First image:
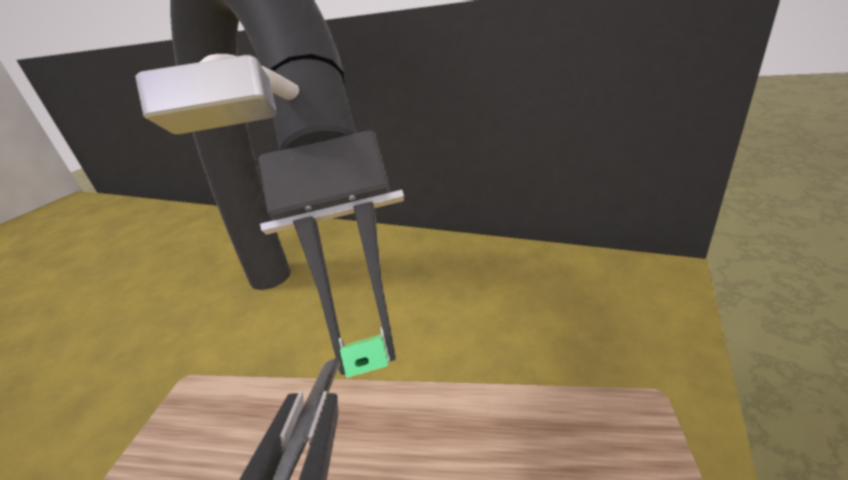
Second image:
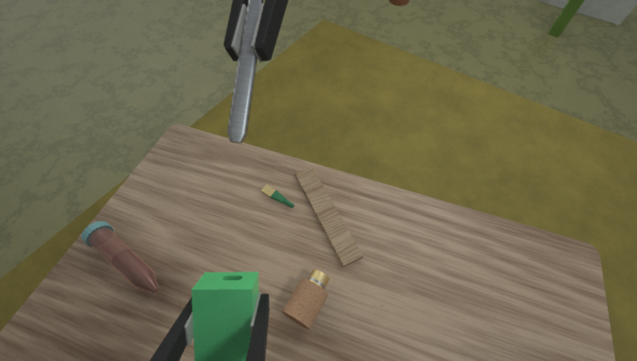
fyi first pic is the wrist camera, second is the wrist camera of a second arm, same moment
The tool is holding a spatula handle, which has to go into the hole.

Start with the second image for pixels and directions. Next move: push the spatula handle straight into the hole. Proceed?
Not yet. Tilt the spatula handle's back end 9° left and 14° towards the camera, pivoting on its leading end. Turn it 5° clockwise, as seen from its back end. Shift the spatula handle 3 mm left and 12 mm away from the camera. Then push it straight in.

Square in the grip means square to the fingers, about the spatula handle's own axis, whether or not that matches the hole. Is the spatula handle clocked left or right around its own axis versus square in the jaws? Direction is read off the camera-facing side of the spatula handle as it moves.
Right
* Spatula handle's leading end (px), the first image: [333, 361]
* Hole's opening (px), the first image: [361, 362]
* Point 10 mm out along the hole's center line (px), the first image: [360, 364]
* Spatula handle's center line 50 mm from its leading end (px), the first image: [309, 416]
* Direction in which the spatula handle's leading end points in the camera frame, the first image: [-0.04, -0.13, 0.99]
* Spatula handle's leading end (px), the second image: [235, 142]
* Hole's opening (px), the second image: [232, 277]
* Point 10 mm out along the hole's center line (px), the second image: [232, 259]
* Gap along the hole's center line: 69 mm
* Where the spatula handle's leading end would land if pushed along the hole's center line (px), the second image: [239, 288]
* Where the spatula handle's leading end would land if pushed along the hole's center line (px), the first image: [349, 347]
